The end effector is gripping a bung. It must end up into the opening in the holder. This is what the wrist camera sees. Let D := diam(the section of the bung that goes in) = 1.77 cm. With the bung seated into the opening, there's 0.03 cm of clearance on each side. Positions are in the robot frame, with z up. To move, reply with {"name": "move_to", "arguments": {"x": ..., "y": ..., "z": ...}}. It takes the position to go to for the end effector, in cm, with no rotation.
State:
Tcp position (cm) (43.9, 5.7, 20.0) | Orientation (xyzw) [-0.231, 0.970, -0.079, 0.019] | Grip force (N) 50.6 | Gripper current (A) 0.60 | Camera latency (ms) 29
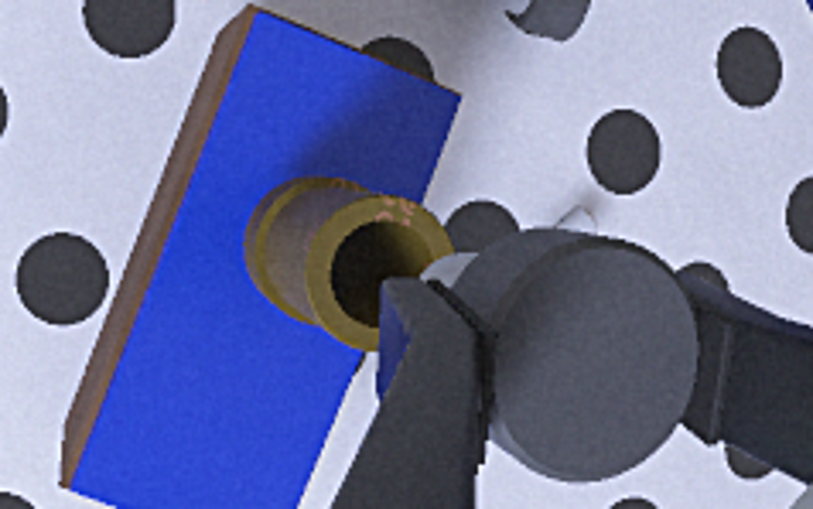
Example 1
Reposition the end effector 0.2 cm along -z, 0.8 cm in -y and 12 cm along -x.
{"name": "move_to", "arguments": {"x": 31.9, "y": 4.9, "z": 19.8}}
